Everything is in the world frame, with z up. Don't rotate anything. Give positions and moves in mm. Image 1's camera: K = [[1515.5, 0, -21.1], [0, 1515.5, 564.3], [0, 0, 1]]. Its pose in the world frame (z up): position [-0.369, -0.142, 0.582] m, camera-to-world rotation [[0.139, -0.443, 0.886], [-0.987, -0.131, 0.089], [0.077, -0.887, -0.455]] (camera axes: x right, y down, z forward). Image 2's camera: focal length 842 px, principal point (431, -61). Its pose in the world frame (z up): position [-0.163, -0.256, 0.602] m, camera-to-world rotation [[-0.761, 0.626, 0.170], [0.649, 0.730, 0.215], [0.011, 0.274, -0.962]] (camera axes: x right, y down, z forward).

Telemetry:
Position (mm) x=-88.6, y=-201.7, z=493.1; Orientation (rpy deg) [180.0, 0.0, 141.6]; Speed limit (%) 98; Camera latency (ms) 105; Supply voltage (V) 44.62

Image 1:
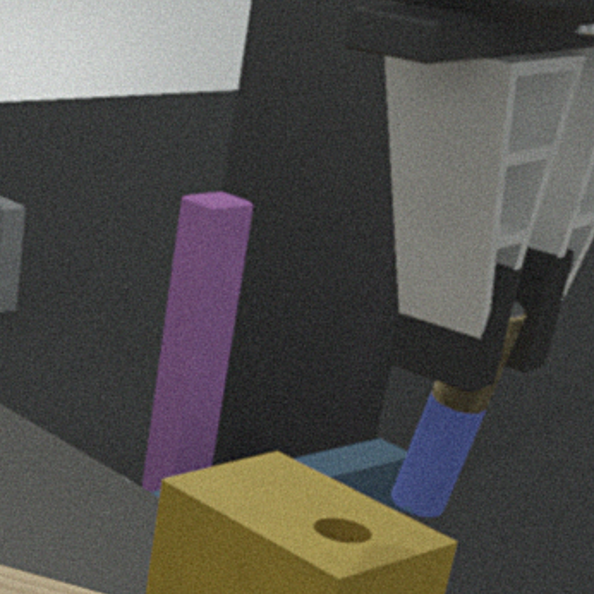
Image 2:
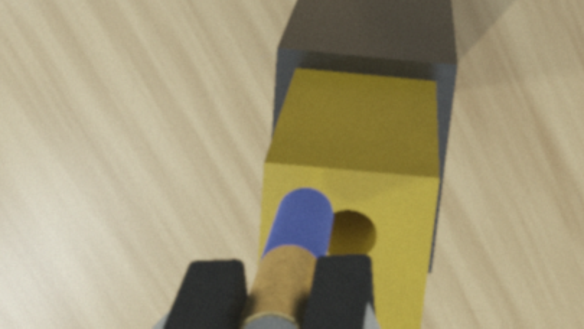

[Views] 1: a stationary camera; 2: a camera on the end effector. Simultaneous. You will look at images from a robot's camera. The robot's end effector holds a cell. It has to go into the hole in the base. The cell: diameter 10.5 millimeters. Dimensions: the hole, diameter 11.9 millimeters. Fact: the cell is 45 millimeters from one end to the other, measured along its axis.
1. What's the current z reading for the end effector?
493.1
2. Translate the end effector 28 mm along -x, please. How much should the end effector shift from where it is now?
x=-28.0, y=0.0, z=0.0
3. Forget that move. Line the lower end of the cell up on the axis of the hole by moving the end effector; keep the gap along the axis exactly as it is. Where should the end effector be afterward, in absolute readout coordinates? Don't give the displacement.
x=-86.8, y=-188.8, z=493.1
